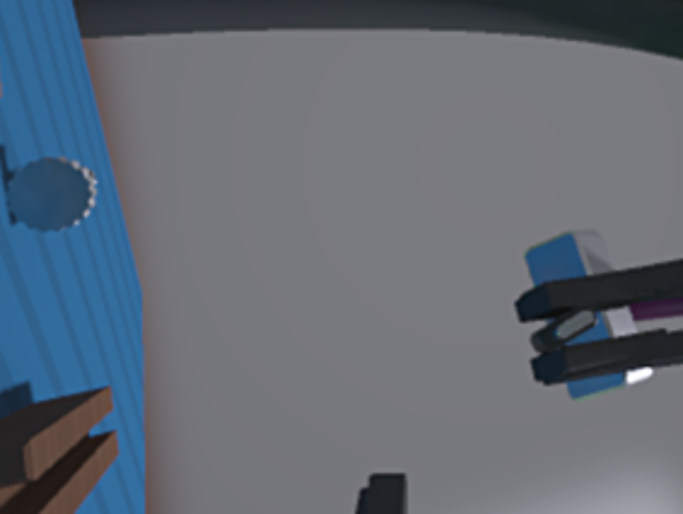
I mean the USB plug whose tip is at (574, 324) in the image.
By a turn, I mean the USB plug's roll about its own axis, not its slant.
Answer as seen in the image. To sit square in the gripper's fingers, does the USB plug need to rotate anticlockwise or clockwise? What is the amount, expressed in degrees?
16° clockwise
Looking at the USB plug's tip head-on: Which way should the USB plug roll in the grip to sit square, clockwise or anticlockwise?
Clockwise
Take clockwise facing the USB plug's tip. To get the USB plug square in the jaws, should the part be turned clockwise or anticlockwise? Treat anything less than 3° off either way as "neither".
Clockwise
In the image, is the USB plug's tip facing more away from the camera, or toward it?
Toward
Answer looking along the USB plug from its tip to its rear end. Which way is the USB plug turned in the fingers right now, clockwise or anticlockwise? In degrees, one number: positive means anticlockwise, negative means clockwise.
16
